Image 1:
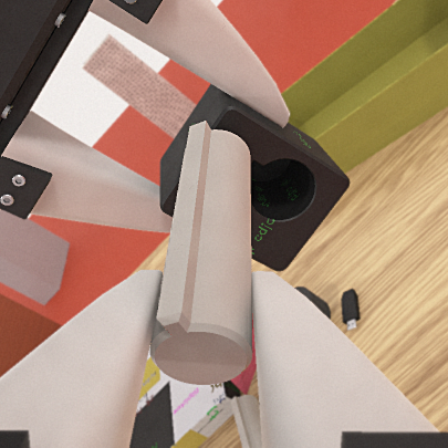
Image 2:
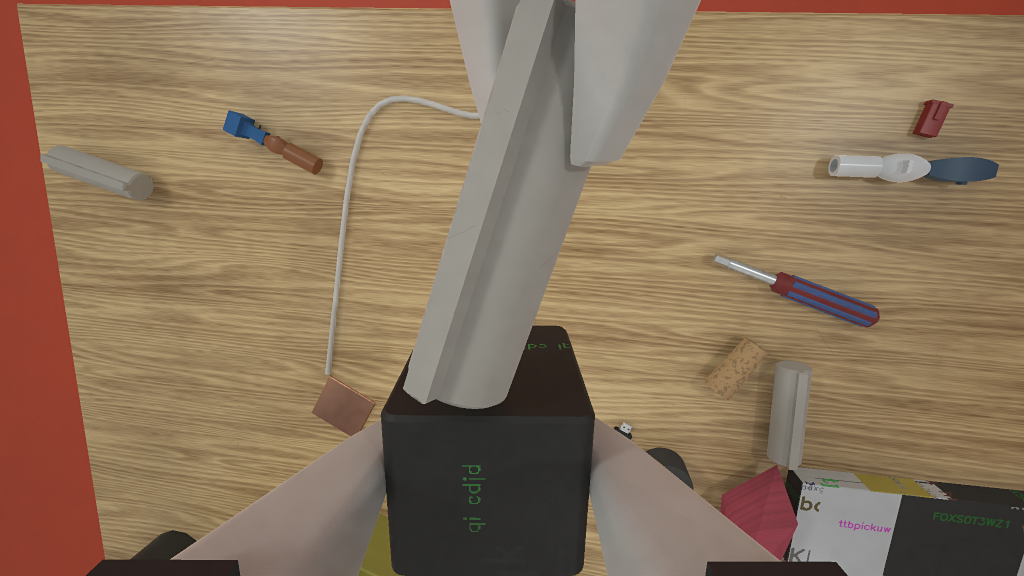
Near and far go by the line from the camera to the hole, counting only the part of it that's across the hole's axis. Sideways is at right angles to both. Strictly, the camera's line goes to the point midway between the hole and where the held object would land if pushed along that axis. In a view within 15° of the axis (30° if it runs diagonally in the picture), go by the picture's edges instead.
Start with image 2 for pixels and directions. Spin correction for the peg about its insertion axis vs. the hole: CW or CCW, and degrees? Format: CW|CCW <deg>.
CCW 31
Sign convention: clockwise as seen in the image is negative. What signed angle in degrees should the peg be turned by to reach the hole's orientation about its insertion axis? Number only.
31
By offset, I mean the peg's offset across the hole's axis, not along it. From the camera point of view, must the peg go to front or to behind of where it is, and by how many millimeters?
To behind, 29.5 mm
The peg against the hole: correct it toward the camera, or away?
away
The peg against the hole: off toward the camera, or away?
toward the camera
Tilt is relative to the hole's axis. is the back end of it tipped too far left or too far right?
right
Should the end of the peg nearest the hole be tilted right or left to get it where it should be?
right
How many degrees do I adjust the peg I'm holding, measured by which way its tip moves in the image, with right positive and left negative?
18°
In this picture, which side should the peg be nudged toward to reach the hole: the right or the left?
It should be nudged toward the right.
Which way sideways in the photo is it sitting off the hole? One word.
left
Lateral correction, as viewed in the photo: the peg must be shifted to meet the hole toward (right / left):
Right
